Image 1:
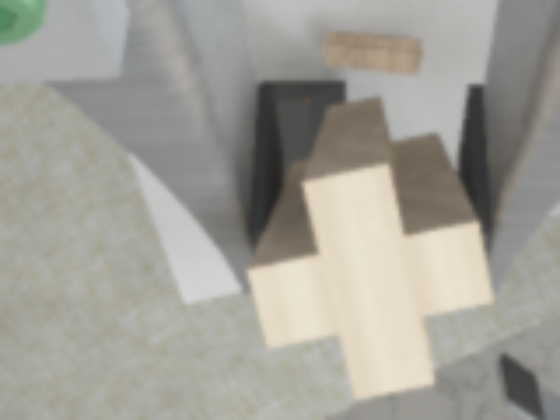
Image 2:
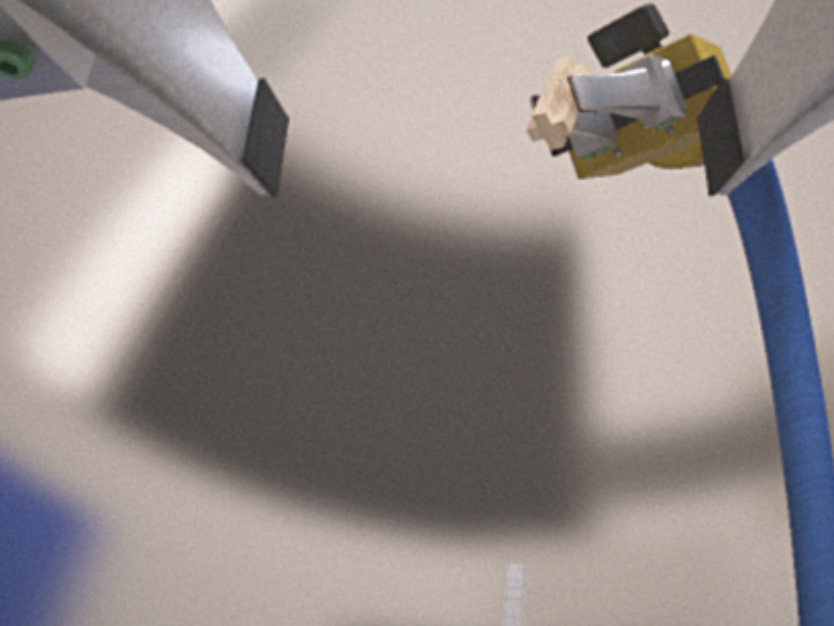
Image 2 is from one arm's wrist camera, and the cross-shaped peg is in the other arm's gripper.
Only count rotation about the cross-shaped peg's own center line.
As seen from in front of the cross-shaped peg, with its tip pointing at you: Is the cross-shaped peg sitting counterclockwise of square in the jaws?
no
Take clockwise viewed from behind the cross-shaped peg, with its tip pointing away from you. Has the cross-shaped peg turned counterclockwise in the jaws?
yes
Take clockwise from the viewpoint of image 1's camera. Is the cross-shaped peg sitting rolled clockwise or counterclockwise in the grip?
counterclockwise
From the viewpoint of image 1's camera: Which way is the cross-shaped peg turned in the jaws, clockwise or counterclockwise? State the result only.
counterclockwise
